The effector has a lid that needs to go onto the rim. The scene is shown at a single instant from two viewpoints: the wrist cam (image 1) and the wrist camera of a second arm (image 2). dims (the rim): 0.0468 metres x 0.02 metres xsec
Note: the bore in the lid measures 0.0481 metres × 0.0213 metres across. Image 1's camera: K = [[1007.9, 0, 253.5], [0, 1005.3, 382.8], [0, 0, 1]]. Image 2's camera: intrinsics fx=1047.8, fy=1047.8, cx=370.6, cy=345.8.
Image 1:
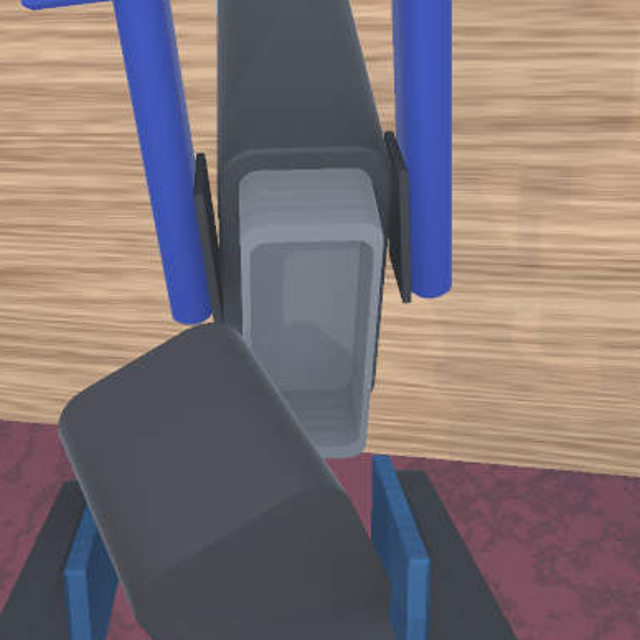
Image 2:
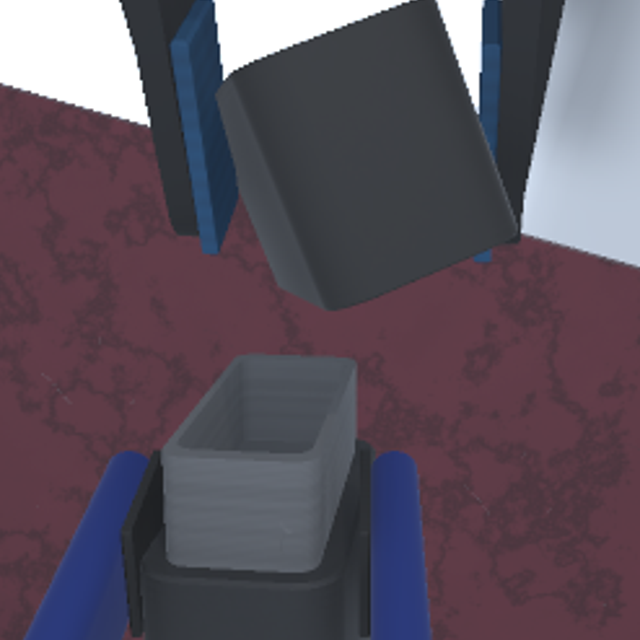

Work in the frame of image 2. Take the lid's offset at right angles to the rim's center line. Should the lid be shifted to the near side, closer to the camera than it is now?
Yes
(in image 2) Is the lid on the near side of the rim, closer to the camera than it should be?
No
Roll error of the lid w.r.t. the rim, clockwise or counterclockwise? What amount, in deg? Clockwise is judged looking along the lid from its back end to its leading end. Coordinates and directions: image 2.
Counterclockwise, 20°
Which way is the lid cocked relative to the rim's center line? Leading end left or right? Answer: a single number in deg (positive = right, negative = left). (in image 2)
22
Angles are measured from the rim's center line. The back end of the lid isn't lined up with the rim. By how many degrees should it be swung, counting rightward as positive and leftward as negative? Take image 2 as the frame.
+22°
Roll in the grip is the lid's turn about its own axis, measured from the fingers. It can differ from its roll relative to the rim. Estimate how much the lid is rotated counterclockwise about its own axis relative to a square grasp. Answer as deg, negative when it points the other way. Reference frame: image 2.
19
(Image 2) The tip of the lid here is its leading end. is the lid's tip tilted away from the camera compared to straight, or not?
no
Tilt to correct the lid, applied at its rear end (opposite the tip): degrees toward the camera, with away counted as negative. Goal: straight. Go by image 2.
4°
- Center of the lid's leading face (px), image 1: (208, 472)
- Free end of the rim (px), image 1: (308, 353)
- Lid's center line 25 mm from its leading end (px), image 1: (282, 608)
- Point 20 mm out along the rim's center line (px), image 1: (318, 446)
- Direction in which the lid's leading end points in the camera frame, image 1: [-0.40, -0.62, 0.67]
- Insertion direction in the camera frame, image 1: [-0.03, -0.67, 0.74]
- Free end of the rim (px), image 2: (271, 399)
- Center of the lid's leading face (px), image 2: (383, 262)
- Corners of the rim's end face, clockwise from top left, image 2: (238, 353), (358, 357), (316, 463), (155, 455)
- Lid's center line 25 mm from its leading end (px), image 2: (318, 94)
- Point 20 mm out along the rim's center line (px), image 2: (269, 262)
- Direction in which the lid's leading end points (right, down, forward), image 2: [0.36, 0.91, 0.20]
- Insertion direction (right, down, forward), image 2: [-0.01, 0.96, 0.27]
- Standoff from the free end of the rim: 20 mm
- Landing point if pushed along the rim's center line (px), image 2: (381, 393)
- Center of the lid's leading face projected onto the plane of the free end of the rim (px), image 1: (209, 381)
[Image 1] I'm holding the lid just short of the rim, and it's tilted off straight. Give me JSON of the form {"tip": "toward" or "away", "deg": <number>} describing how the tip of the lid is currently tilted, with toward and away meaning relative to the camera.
{"tip": "toward", "deg": 2}
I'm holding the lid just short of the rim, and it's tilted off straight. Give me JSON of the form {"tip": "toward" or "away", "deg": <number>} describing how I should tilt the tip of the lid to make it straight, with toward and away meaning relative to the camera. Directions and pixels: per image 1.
{"tip": "away", "deg": 2}
